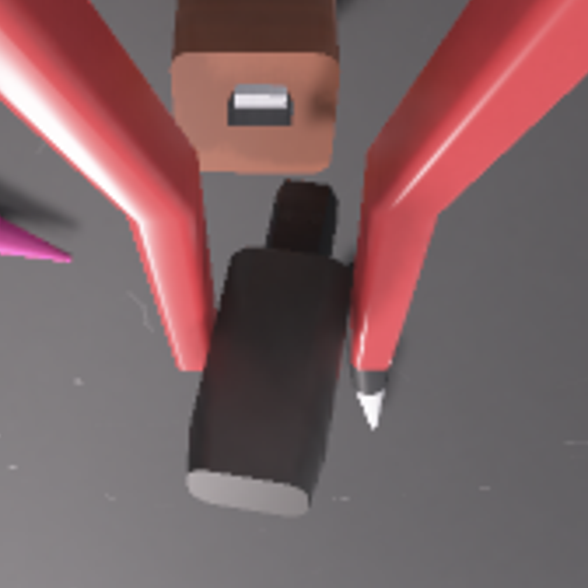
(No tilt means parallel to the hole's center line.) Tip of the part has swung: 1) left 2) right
2

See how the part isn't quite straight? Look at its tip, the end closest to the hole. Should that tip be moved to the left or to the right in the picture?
Left

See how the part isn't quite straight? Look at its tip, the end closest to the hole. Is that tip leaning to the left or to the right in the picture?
Right

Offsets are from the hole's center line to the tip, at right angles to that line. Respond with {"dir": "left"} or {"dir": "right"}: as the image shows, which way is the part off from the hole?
{"dir": "right"}

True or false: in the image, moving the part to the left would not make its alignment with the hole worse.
True

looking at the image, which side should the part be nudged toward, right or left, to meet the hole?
left

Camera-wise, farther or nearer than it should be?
Farther

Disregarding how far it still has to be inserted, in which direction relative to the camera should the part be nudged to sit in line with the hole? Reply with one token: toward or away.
toward

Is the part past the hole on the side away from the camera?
Yes
